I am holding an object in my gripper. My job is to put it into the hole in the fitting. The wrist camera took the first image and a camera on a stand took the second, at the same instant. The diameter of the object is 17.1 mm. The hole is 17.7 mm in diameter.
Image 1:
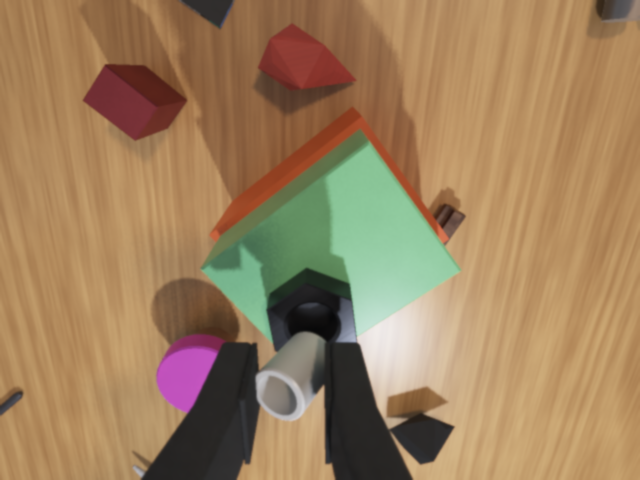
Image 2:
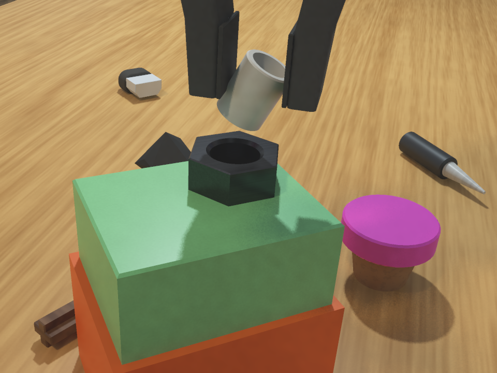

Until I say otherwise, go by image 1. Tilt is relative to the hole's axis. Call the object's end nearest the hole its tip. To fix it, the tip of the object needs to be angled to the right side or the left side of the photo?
It needs to be angled to the left side.
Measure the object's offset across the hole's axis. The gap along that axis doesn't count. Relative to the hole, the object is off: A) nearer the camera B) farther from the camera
B
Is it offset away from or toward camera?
Away
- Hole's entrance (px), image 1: [312, 327]
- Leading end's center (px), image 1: [311, 355]
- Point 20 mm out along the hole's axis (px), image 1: [311, 363]
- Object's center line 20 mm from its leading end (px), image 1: [278, 394]
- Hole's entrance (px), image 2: [235, 150]
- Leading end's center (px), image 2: [239, 114]
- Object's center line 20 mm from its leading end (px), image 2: [269, 67]
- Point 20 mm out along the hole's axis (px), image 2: [238, 96]
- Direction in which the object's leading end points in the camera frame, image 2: [-0.49, 0.70, 0.52]
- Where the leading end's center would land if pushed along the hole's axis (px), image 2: [237, 147]
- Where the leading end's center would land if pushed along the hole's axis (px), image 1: [312, 333]
